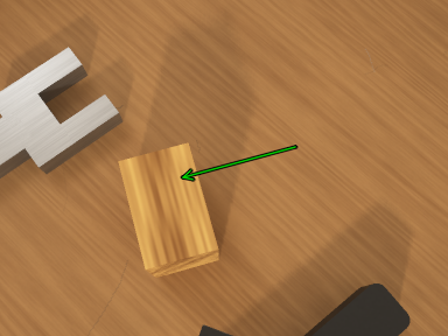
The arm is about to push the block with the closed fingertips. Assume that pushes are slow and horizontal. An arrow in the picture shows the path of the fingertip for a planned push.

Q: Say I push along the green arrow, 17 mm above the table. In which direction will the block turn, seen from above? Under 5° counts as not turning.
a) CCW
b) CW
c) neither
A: a
